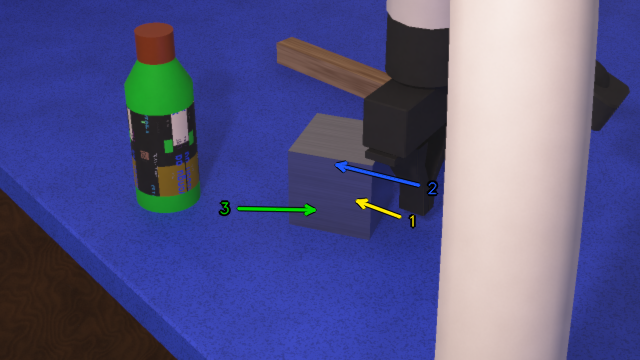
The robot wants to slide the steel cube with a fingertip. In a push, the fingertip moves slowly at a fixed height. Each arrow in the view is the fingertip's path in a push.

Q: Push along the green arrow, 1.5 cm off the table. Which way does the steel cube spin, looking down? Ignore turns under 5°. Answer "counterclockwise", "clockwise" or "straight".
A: counterclockwise
